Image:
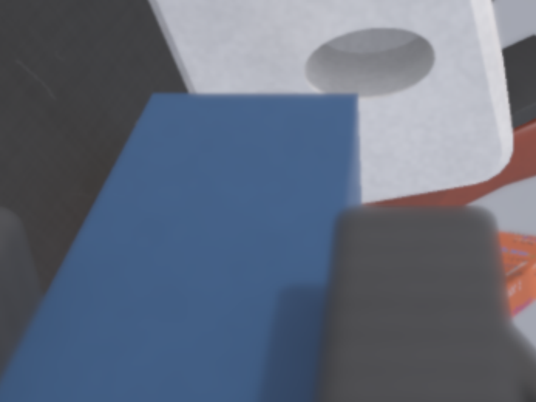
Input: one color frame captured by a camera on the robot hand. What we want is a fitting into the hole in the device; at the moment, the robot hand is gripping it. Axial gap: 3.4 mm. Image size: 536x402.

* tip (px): (276,103)
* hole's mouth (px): (369,65)
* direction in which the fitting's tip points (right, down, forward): [0.00, -0.54, 0.84]
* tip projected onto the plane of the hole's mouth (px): (282,83)
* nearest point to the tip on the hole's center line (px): (366,84)
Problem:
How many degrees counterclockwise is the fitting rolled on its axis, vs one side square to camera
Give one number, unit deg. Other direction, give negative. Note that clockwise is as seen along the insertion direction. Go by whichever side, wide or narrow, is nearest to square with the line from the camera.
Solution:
17
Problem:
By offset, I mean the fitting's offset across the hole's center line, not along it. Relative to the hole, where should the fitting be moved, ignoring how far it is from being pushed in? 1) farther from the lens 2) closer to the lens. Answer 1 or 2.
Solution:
2
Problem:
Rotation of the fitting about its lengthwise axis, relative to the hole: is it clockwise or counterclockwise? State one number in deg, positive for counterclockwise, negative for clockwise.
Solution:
-13
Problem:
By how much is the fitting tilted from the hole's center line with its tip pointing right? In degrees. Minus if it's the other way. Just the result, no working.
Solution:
-1
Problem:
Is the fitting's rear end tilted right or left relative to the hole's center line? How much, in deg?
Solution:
right, 1°
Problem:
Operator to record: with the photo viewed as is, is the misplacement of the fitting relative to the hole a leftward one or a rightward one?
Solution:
Leftward
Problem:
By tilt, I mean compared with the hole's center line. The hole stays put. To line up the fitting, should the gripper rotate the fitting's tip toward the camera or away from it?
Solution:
Rotate the tip 4° toward the camera.
